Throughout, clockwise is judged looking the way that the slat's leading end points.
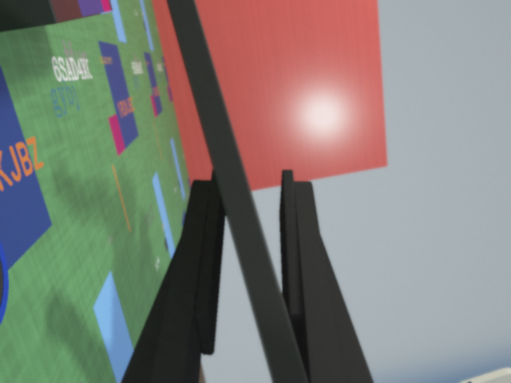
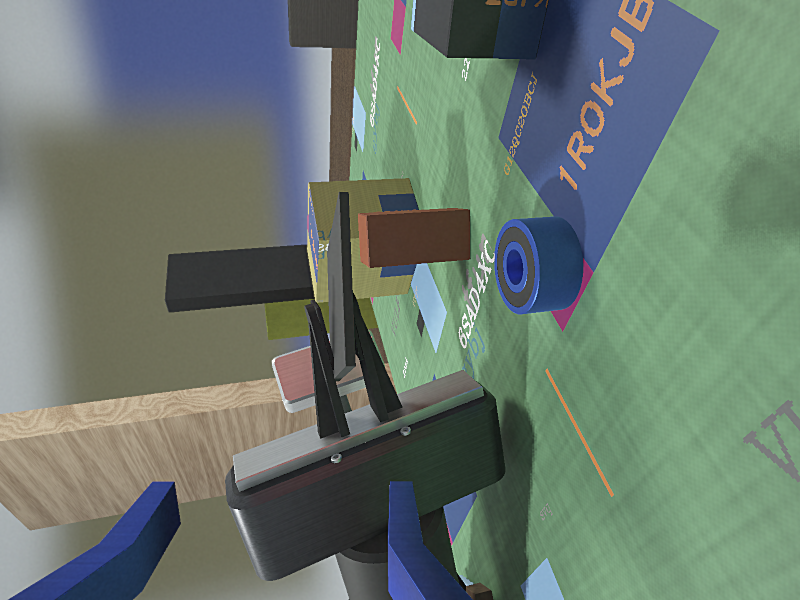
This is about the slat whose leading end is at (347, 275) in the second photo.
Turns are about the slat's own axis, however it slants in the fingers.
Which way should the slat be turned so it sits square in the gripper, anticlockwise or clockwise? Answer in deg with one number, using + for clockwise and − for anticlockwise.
+17
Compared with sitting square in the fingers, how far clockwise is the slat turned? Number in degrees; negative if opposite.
-17
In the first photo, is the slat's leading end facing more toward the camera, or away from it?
away
